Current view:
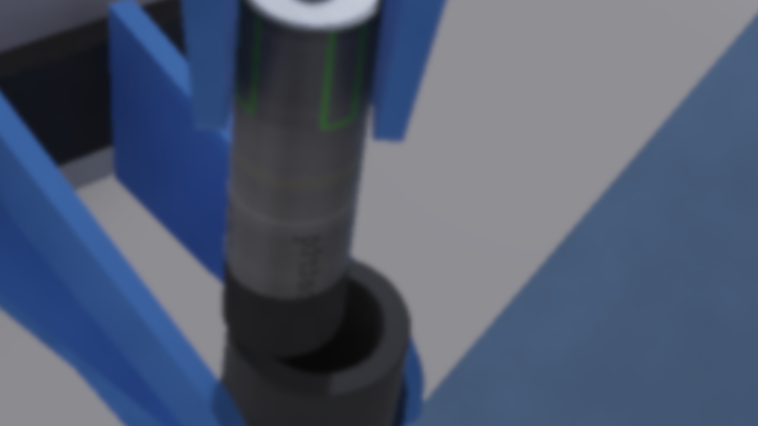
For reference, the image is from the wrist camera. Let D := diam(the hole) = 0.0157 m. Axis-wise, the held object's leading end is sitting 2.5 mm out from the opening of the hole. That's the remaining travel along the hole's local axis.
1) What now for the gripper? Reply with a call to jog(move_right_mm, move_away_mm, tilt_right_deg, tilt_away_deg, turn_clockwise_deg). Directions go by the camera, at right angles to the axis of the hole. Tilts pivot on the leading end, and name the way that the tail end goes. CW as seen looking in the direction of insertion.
jog(4.7, 1.0, 2, 0, 0)
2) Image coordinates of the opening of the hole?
(320, 320)
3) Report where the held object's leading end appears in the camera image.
(282, 309)
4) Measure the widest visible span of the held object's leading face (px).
122 px
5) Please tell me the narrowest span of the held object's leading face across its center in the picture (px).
95 px
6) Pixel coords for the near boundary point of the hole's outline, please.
(313, 373)
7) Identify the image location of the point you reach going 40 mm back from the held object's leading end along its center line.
(306, 58)
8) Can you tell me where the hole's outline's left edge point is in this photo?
(255, 313)
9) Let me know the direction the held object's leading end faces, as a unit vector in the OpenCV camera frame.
[-0.18, 0.78, 0.60]
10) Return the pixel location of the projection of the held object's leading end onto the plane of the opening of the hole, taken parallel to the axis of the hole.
(281, 322)
